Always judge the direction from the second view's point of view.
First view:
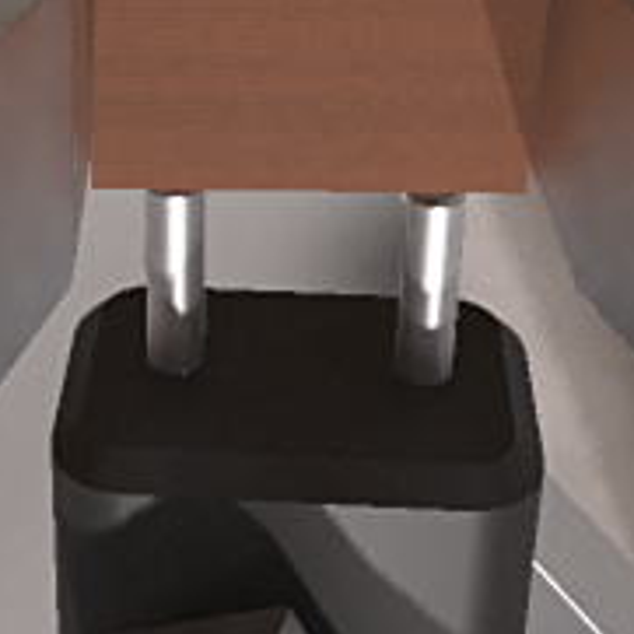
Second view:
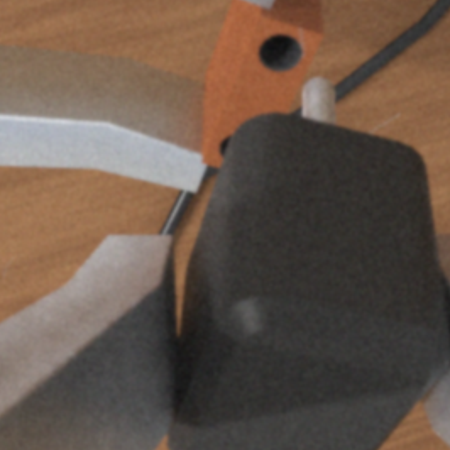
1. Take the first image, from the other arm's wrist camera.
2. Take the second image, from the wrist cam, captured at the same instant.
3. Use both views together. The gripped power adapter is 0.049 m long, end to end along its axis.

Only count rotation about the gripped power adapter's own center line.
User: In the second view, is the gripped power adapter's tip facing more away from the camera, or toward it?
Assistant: away
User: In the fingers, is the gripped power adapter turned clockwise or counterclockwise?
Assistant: clockwise
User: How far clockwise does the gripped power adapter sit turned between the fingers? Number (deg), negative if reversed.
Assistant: 16
